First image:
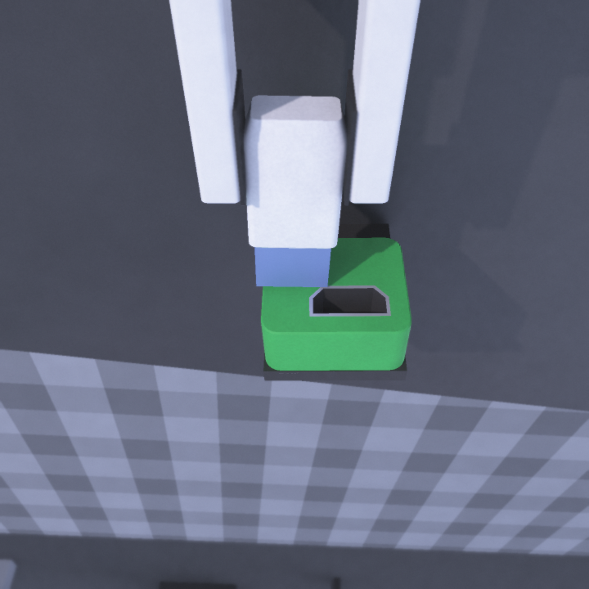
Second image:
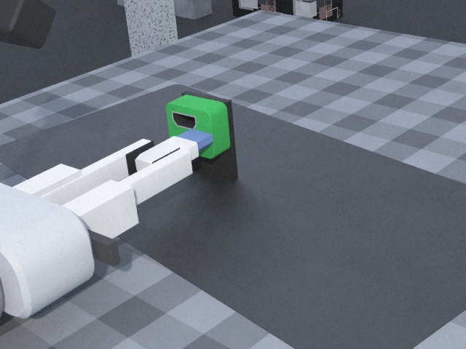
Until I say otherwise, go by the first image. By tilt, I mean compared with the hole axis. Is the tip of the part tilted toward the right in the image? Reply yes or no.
no

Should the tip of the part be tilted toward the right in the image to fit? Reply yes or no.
yes

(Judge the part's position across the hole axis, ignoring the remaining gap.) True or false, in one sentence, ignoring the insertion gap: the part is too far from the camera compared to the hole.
True, it is too far from the camera.

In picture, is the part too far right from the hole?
No
